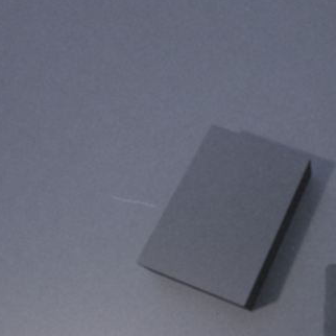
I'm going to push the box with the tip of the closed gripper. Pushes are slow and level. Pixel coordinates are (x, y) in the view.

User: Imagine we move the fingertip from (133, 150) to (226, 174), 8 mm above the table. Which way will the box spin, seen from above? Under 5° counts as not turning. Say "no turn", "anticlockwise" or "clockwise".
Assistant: clockwise
